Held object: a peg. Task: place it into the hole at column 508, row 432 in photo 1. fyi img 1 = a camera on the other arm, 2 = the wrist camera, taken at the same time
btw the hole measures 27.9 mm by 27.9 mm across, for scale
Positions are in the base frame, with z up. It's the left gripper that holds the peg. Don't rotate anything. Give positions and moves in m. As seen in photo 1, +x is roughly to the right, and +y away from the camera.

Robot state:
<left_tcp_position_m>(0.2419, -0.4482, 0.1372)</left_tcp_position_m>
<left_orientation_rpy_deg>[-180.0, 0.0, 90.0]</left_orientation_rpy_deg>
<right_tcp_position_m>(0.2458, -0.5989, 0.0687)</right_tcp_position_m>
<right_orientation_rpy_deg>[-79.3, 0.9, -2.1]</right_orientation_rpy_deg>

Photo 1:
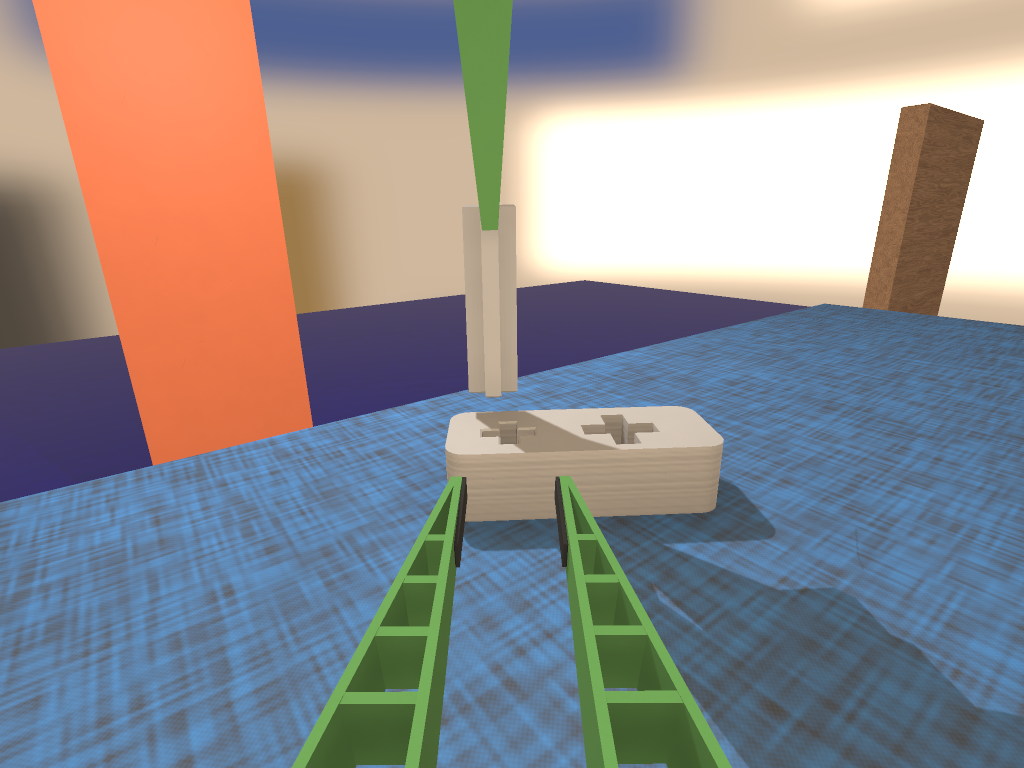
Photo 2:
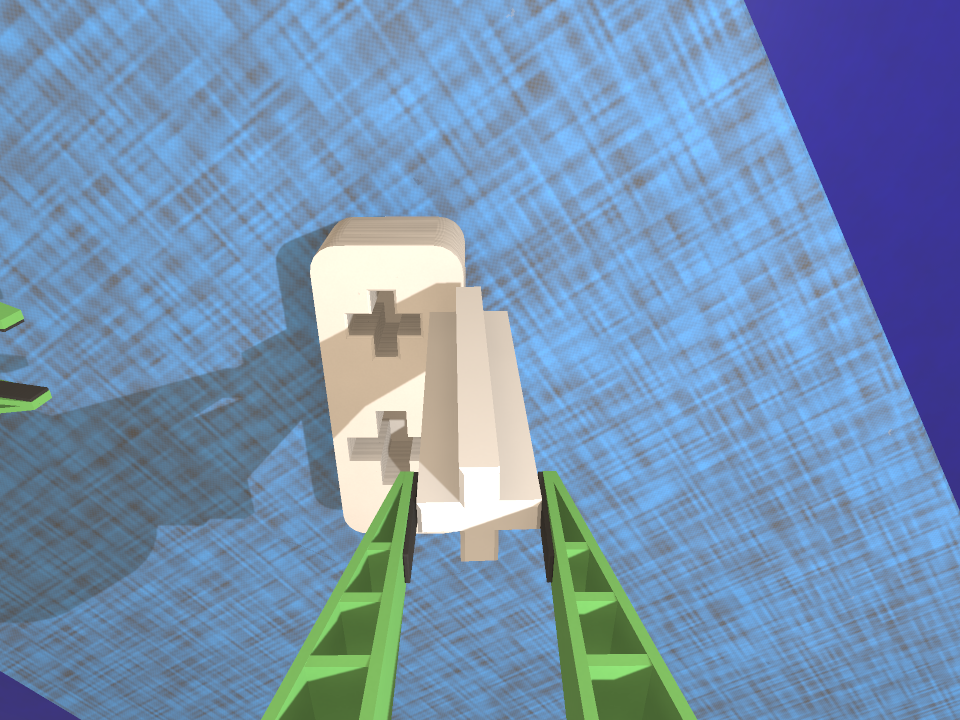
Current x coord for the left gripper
0.2419 m
